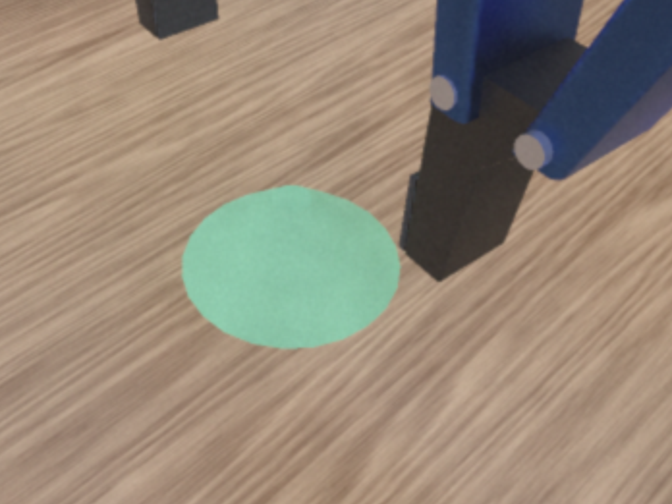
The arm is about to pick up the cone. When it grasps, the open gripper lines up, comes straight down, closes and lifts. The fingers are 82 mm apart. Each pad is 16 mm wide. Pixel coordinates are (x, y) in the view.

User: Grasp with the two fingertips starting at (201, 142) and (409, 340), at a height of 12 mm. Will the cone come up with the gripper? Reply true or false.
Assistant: false
